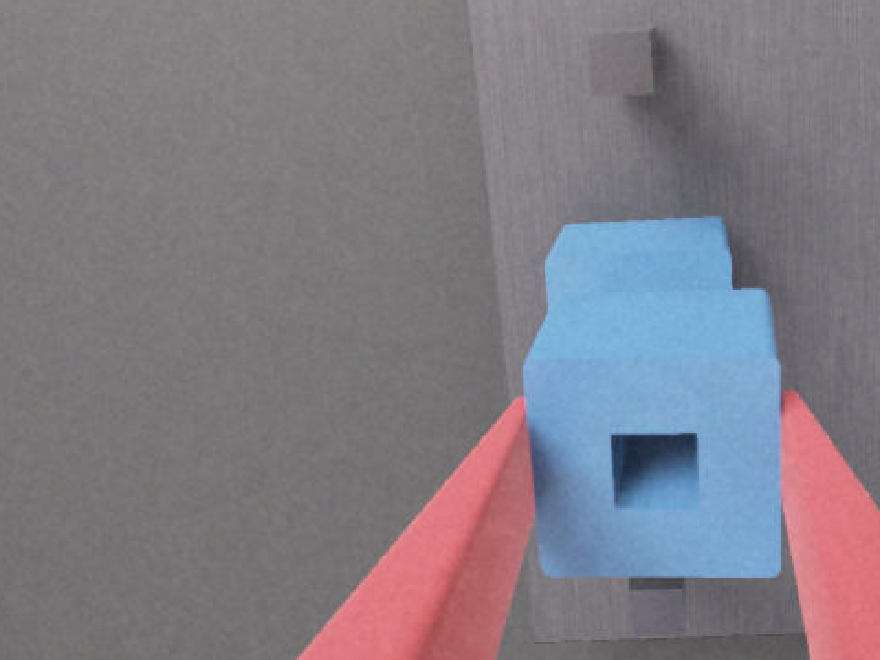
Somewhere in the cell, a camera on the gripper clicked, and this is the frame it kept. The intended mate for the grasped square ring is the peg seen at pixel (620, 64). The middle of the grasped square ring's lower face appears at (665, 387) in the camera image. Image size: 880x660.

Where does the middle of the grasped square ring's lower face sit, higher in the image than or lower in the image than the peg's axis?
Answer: lower
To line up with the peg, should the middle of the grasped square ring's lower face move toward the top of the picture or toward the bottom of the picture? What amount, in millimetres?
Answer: up, 39.4 mm
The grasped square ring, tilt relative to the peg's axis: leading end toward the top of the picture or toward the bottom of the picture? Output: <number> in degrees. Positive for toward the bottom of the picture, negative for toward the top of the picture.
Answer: -3
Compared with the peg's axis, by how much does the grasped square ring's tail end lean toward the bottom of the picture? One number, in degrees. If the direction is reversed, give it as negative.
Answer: 3
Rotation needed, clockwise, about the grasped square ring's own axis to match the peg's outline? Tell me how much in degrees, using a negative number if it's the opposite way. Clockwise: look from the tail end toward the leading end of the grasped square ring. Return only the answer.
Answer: -1
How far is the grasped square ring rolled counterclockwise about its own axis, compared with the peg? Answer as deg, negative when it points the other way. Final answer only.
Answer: -1
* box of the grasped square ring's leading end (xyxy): [553, 287, 771, 479]
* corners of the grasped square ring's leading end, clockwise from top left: (553, 291), (769, 287), (771, 478), (569, 479)
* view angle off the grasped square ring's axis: 28 deg
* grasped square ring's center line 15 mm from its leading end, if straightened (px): (662, 447)
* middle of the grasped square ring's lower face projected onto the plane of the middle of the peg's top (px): (666, 357)
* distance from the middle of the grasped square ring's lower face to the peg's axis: 39.8 mm
